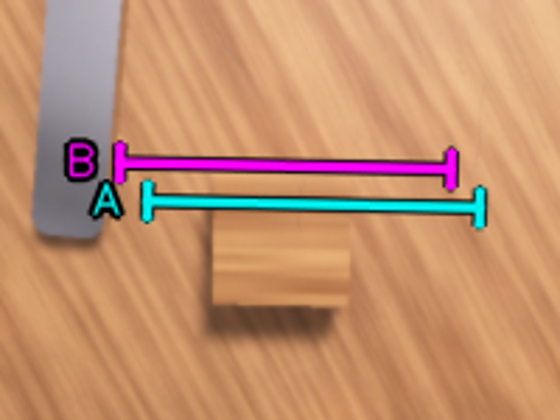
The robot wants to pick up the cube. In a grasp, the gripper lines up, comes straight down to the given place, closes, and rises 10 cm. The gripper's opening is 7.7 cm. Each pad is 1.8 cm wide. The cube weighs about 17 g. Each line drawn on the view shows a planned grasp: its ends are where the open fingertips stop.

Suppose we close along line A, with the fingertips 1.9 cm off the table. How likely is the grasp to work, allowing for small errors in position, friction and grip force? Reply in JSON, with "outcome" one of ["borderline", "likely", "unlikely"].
{"outcome": "likely"}
